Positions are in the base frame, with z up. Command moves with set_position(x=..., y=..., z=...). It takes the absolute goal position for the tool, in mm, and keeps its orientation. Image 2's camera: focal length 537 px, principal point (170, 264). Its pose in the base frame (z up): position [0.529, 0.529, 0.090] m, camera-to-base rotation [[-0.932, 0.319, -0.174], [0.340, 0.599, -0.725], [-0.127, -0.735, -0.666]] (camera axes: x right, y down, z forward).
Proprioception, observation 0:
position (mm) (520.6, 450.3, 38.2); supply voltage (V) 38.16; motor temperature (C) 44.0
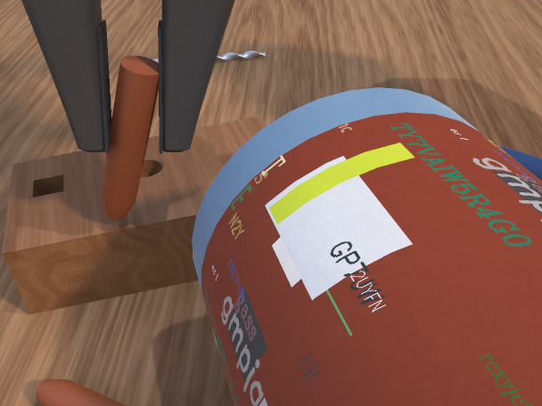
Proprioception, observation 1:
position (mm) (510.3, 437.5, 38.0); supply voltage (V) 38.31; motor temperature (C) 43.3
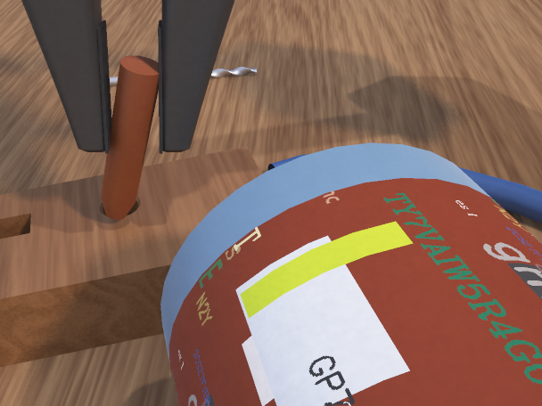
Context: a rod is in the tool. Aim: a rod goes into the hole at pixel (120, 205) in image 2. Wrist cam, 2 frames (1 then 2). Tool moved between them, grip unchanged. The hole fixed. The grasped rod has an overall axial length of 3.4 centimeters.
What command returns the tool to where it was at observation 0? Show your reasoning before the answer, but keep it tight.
Now at (510.3, 437.5, 38.0)
Move by (10.3, 12.8, 0.2)
x: 510.3 + 10.3 = 520.6
y: 437.5 + 12.8 = 450.3
z: 38.0 + 0.2 = 38.2
=> set_position(x=520.6, y=450.3, z=38.2)

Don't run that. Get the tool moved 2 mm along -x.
set_position(x=508.3, y=437.5, z=38.0)

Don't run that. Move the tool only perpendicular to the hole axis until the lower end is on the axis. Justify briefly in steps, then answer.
Now at (510.3, 437.5, 38.0)
Move by (-2.1, -5.6, 0.0)
x: 510.3 - 2.1 = 508.2
y: 437.5 - 5.6 = 431.9
z: 38.0 + 0.0 = 38.0
=> set_position(x=508.2, y=431.9, z=38.0)
